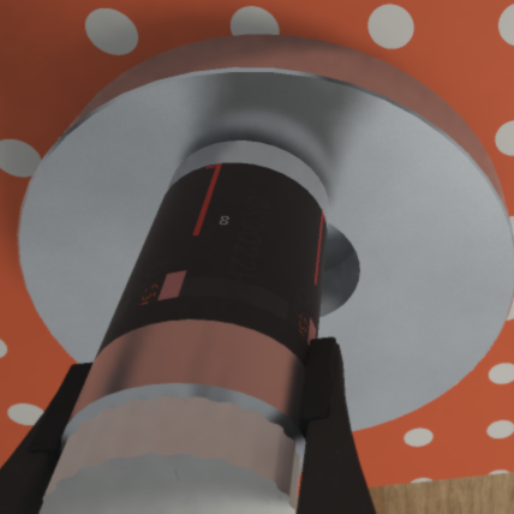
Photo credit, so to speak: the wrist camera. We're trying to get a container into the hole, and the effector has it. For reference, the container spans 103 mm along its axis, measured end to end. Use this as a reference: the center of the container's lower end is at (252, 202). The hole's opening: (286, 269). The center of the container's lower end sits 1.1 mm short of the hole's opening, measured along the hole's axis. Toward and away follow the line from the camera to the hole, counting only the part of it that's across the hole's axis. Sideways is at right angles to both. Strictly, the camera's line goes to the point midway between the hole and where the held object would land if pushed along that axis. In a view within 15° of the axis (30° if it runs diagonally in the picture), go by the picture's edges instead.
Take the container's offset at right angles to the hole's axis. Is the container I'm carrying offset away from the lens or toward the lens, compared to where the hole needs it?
It's offset toward the lens.

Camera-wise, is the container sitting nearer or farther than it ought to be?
nearer

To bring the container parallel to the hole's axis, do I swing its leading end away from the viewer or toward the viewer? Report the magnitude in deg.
2° away

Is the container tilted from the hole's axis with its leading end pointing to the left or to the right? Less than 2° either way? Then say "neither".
neither
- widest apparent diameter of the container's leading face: 146 px
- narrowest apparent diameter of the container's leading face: 109 px
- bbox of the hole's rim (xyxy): [209, 210, 359, 322]
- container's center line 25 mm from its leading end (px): (239, 254)
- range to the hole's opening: 23.7 cm
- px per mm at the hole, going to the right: 3.1
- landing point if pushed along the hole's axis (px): (252, 200)
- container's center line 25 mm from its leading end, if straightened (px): (237, 251)
